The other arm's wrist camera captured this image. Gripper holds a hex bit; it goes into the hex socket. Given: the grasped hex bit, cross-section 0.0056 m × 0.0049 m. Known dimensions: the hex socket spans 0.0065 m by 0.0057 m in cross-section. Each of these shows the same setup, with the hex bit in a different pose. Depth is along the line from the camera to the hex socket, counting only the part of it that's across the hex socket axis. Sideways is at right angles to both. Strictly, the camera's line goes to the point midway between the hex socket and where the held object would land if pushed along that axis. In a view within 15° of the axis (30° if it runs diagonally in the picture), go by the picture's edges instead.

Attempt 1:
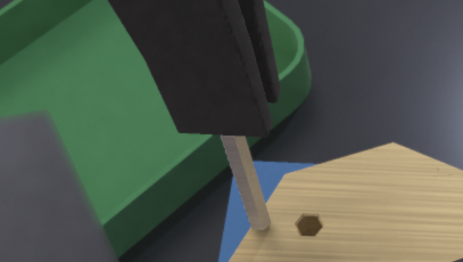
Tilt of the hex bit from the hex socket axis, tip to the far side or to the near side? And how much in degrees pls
9° to the near side
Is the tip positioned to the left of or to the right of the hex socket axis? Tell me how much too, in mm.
11.2 mm left
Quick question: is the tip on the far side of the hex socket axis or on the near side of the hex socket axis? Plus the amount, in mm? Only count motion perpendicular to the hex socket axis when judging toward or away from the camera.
4.3 mm to the far side
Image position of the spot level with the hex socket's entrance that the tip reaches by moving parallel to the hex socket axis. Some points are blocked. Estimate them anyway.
(260, 223)

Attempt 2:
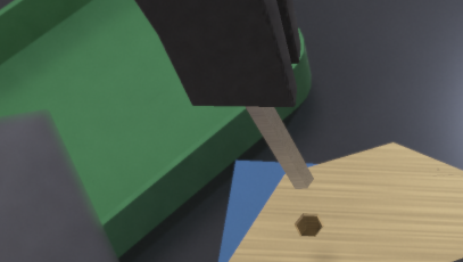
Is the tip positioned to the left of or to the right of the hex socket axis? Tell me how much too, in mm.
1.2 mm right
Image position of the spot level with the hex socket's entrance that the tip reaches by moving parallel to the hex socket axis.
(314, 224)

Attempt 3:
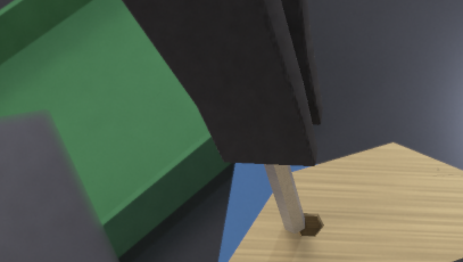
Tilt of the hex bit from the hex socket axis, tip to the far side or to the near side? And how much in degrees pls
0°
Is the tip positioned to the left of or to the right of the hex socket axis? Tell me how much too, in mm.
3.3 mm left
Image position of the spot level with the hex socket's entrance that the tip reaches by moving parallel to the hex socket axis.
(295, 224)

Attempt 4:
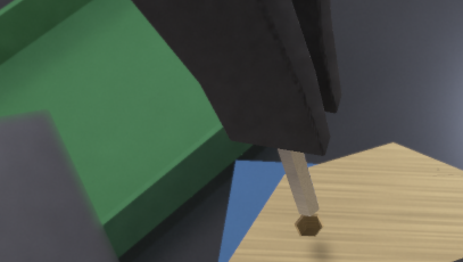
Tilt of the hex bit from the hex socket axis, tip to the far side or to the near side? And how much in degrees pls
3° to the far side
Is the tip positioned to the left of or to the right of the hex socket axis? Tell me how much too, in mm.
0.9 mm right
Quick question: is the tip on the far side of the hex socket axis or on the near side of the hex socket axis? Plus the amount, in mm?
1.5 mm to the near side
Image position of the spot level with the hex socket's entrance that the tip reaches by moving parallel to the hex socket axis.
(314, 229)

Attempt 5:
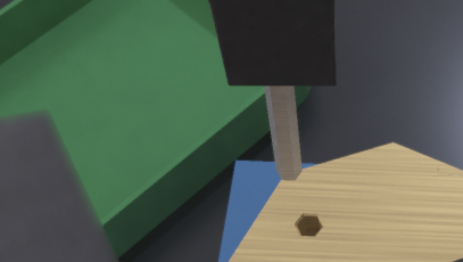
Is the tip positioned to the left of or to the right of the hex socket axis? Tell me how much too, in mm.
1.1 mm left
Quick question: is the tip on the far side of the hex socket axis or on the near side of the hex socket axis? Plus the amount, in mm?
1.2 mm to the near side
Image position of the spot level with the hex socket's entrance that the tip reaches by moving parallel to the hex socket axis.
(305, 230)

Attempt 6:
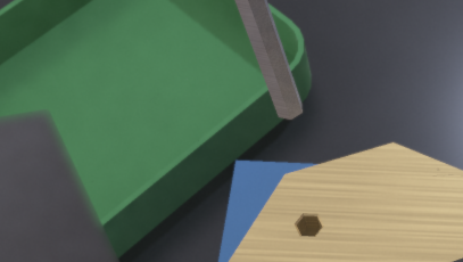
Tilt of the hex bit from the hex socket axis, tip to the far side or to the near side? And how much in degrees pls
11° to the near side
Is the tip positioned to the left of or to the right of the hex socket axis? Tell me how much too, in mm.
2.5 mm right
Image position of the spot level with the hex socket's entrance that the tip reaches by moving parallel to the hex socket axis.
(319, 224)

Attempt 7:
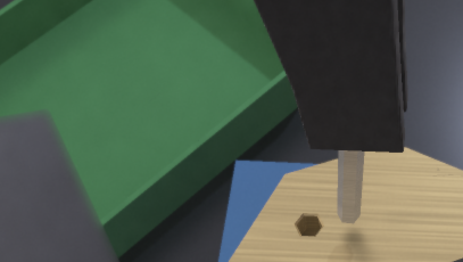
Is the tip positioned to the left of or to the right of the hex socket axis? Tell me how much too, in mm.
10.0 mm right
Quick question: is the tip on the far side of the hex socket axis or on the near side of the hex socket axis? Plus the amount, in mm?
3.0 mm to the near side
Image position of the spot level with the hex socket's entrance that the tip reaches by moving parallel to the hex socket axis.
(350, 226)

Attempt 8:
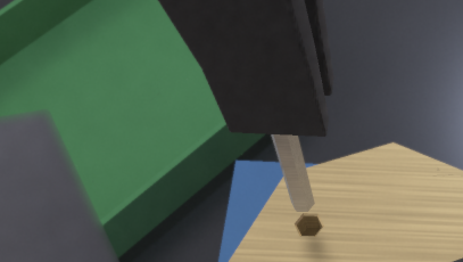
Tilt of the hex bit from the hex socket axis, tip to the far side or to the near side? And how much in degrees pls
0°
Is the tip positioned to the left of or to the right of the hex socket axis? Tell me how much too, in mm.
0.0 mm
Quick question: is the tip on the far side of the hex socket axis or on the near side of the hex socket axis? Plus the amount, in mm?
0.0 mm
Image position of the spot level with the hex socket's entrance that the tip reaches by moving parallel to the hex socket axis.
(309, 224)
